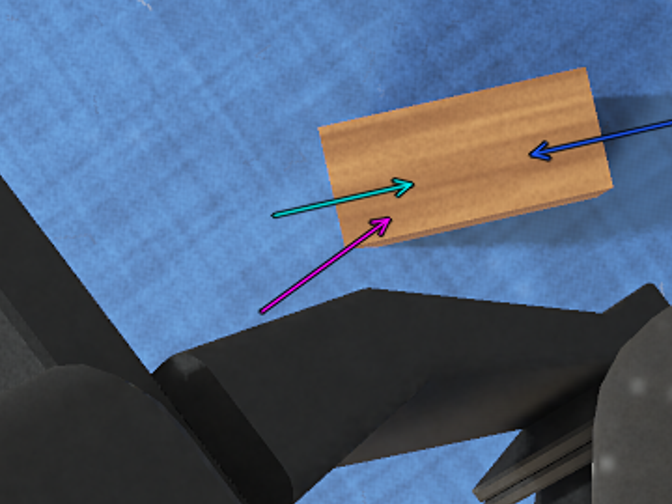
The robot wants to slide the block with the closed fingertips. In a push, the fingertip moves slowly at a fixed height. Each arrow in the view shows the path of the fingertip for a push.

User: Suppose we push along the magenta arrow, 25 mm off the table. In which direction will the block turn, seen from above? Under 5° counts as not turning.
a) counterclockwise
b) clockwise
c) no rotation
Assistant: c
